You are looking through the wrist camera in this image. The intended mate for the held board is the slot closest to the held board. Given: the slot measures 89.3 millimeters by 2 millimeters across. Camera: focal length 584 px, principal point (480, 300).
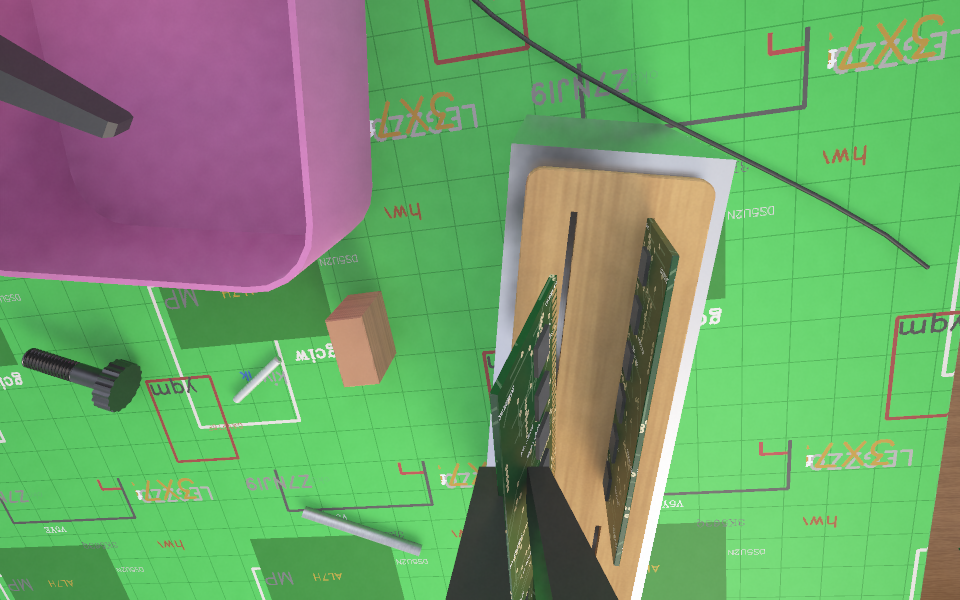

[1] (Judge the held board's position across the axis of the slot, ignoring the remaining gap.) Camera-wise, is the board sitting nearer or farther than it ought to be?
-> farther
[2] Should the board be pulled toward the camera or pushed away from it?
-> pulled
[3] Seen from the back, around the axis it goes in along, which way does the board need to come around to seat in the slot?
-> Clockwise
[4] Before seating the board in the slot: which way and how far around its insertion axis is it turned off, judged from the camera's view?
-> counterclockwise 4°
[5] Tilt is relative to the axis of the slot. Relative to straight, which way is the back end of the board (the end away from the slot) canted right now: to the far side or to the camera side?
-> Far side
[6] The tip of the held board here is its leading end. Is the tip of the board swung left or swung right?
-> It's swung right.
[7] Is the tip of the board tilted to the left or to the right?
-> The tip is tilted to the right.
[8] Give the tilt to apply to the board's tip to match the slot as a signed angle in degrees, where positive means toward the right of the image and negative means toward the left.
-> -16°
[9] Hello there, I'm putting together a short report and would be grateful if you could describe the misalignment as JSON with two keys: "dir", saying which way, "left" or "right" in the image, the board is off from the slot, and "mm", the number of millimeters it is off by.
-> {"dir": "left", "mm": 1}
